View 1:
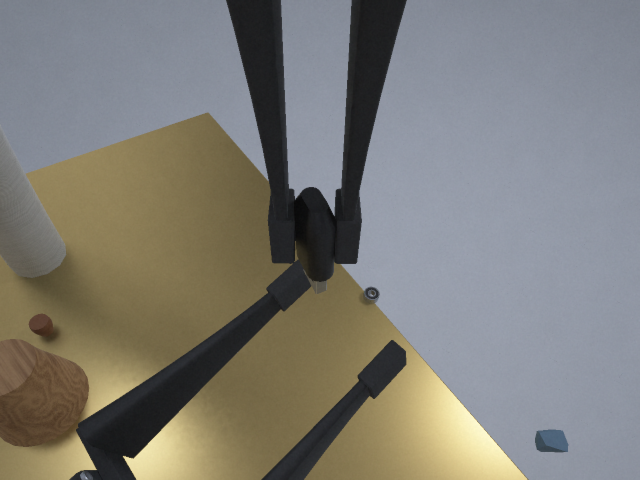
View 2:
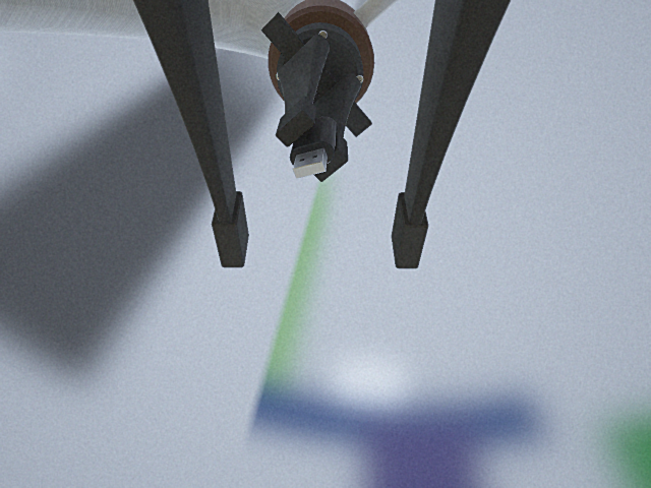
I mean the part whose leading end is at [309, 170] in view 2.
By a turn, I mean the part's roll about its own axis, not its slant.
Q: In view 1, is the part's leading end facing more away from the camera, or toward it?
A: away
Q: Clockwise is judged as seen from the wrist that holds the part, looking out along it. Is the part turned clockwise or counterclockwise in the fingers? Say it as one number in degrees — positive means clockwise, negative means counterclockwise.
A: -24.5
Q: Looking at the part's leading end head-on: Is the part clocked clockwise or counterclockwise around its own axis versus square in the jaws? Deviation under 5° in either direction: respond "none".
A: clockwise
